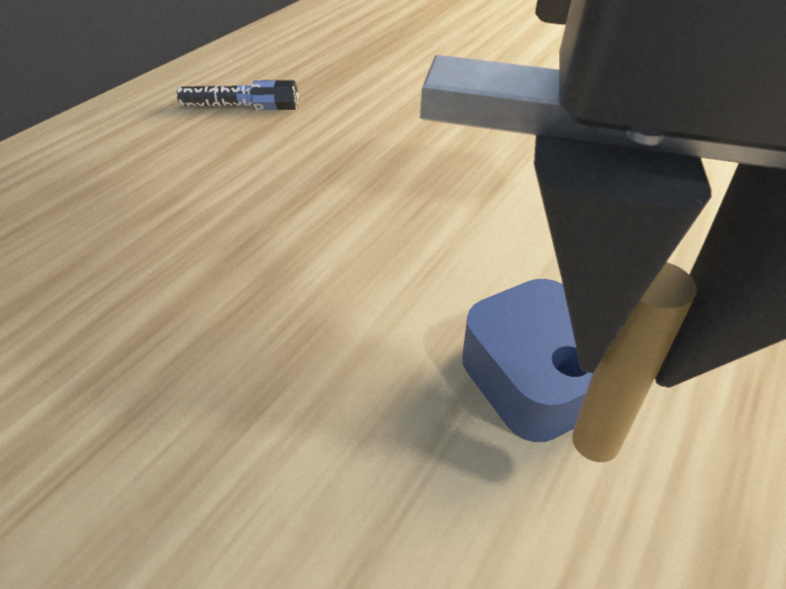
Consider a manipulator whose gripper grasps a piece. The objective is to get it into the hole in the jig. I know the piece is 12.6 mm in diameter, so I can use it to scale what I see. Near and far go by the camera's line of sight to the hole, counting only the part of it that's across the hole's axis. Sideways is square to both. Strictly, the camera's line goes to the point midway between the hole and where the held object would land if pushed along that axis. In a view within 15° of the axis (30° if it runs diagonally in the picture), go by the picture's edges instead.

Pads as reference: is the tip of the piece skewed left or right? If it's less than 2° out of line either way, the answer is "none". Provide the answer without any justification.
right
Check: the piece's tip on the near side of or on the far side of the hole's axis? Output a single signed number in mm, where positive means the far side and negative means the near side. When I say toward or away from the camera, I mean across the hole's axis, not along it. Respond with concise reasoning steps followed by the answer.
Tip at [596, 440], hole at [571, 361]
Gap along the axis ≈ 12.9 mm
Pushed straight in, it lands at [584, 462]
Its miss has a component of 86.9 px to the near side
Scale that way ≈ 2.61 px/mm
Offset = 86.9 / 2.61 = 33.3 mm
Answer: -33.3
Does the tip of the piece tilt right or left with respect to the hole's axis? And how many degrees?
2° right
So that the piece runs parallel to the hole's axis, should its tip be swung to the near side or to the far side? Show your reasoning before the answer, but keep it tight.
Tip at [596, 440]
50 mm back along its center line: [643, 324]
If it were straight, that would be at [657, 319]
The difference has a component of 8.3 px to the near side
At about 3.39 px/mm, that's 8.3 / 3.39 = 2.4 mm
Its back end leans asin(2.4 / 50) = 3° that way, so its tip points to the far side
Answer: near side
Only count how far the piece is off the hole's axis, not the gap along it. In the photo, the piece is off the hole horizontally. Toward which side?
The right side
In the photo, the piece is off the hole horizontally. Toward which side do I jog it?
The left side
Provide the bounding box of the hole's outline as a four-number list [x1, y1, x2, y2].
[551, 346, 591, 377]
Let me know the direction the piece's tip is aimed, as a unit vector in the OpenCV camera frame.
[0.08, 0.67, 0.74]
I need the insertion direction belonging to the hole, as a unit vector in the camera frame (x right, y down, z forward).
[0.01, 0.69, 0.72]
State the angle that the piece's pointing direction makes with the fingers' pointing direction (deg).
7
